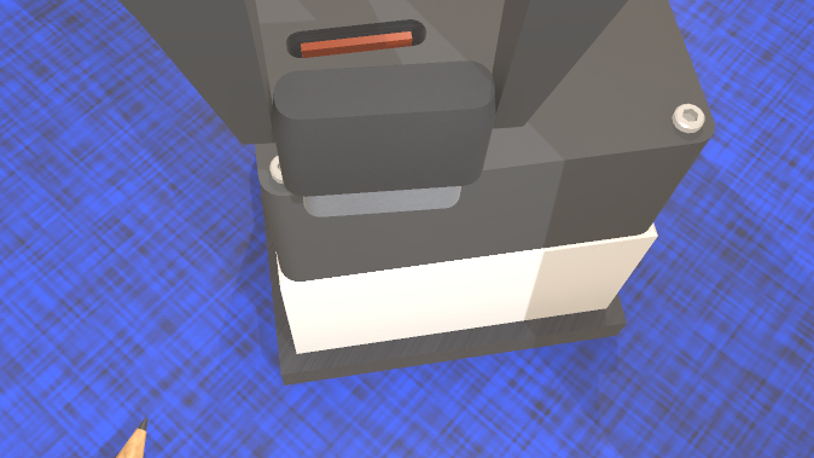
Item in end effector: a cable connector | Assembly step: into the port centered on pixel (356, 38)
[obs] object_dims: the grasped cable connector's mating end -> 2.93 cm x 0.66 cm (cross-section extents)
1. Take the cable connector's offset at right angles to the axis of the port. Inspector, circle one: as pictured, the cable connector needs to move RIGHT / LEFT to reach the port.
Left
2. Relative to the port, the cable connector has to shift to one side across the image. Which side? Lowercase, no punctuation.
left
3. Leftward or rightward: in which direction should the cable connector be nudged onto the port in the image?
Leftward
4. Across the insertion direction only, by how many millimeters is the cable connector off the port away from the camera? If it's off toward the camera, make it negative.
-39.2 mm
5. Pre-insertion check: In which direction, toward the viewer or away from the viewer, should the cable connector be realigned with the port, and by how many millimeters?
Away from the viewer, 39.2 mm
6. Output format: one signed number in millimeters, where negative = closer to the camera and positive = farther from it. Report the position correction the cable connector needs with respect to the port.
39.2
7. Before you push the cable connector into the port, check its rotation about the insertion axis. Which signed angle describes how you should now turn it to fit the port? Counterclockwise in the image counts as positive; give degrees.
+4°
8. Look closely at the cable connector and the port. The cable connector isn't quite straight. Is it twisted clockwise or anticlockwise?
clockwise
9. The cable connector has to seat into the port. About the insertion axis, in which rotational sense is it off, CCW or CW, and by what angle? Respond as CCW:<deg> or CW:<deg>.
CW:4
